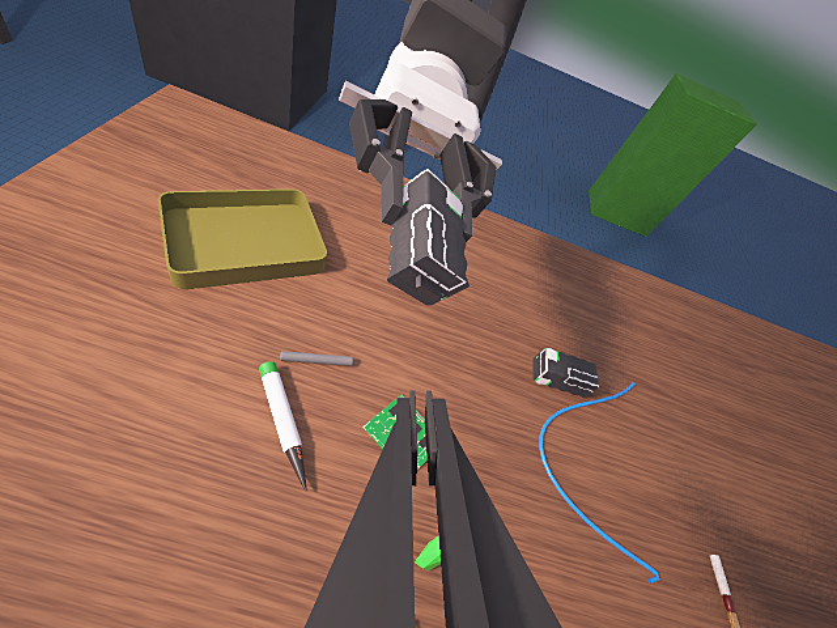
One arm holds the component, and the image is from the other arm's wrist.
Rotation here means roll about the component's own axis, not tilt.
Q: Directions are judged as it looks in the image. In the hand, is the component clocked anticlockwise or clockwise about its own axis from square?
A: clockwise
